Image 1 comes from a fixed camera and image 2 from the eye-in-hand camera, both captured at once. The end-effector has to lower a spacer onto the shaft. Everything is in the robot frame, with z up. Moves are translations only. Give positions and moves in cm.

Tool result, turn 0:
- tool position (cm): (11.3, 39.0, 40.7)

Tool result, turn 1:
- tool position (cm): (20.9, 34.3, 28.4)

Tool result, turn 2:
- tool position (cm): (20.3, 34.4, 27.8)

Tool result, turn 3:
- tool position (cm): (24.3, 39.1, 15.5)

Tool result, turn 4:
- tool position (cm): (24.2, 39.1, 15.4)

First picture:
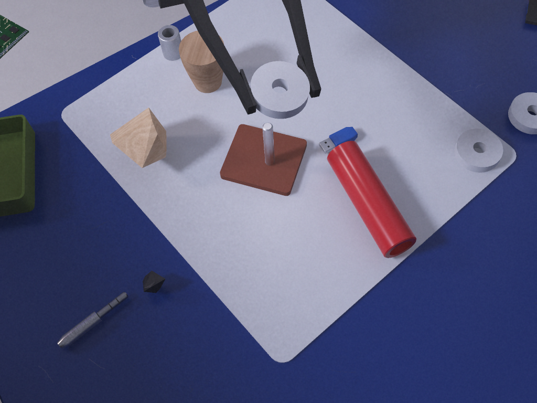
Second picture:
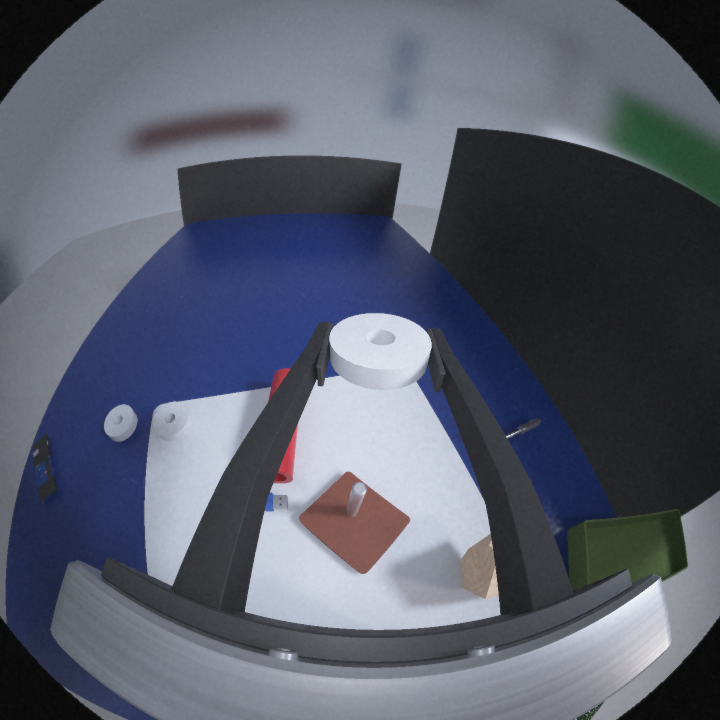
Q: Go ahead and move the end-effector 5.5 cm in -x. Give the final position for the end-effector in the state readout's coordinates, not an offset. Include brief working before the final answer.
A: Now at (24.2, 39.1, 15.4)
Move by (-5.5, 0.0, 0.0)
x: 24.2 - 5.5 = 18.7
y: 39.1 + 0.0 = 39.1
z: 15.4 + 0.0 = 15.4
So: (18.7, 39.1, 15.4)
